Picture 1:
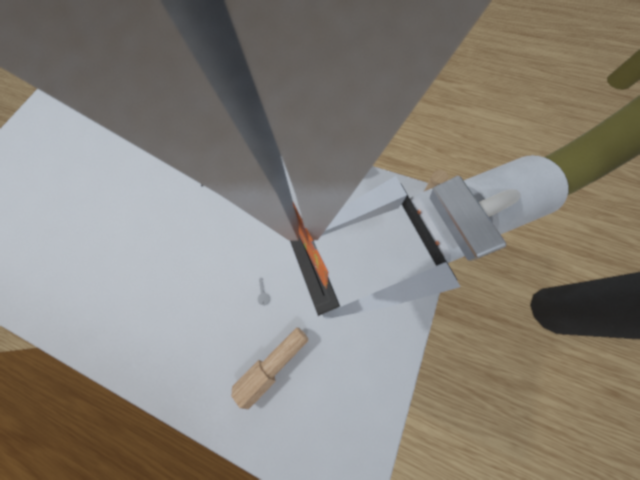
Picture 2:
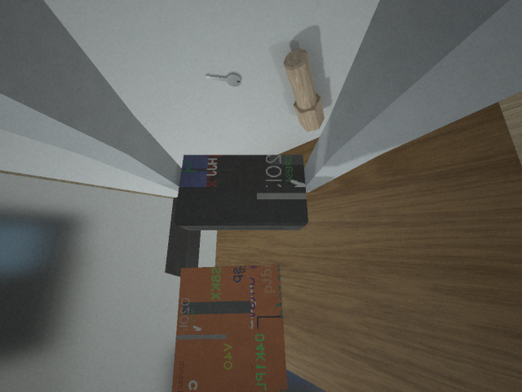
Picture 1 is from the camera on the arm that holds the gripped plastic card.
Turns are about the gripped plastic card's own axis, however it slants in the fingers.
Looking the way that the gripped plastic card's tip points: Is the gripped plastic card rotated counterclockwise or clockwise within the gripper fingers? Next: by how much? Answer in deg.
Counterclockwise, 26 deg
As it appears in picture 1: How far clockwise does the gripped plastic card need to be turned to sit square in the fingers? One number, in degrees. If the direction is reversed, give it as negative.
26
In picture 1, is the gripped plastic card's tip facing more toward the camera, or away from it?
Away
